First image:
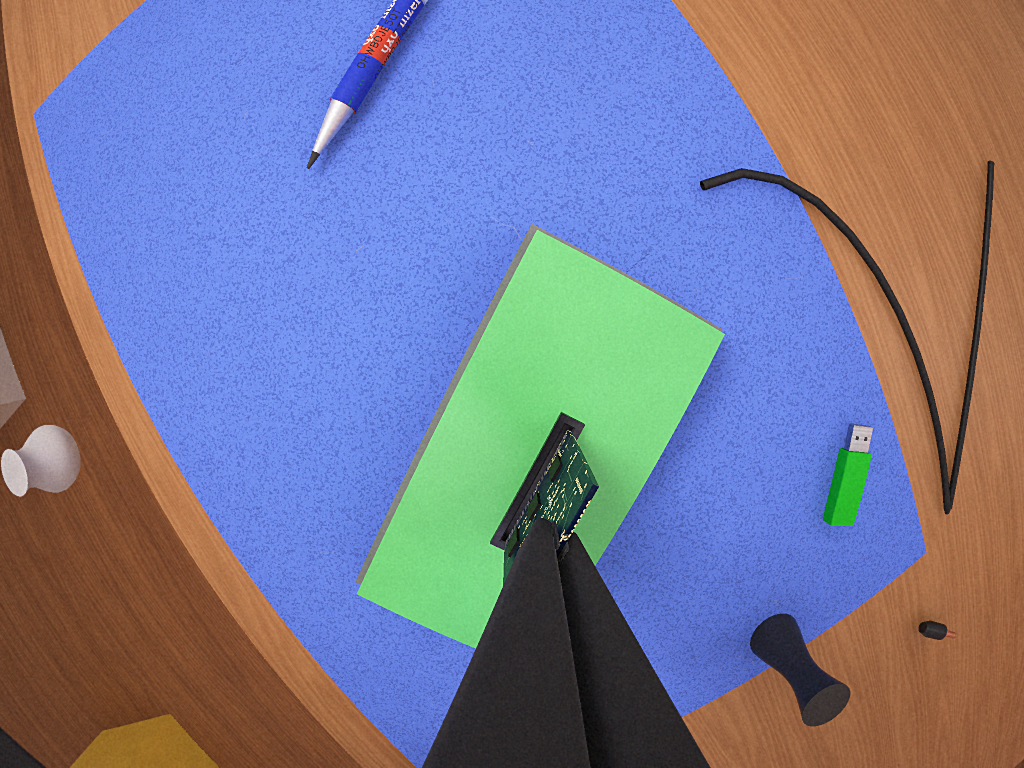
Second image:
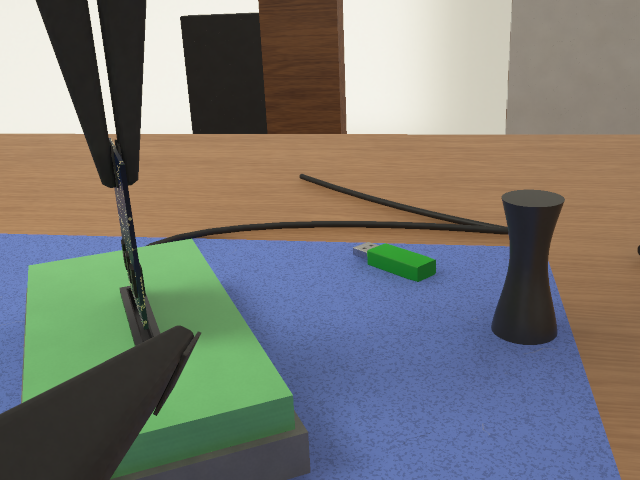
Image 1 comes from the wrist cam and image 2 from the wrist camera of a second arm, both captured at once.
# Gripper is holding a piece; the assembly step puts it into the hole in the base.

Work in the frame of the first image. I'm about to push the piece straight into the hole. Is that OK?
Yes. It's lined up and straight, so slide it straight in.
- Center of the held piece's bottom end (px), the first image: (537, 489)
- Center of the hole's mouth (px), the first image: (536, 486)
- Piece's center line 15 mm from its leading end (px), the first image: (539, 504)
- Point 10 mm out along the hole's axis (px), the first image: (537, 496)
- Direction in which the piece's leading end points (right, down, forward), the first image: [0.00, -0.13, 0.99]
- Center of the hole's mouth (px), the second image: (139, 312)
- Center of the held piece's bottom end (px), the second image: (138, 303)
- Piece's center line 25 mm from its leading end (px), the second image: (128, 239)
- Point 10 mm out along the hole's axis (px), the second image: (135, 287)
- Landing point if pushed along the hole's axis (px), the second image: (139, 311)
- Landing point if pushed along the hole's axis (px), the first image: (536, 485)
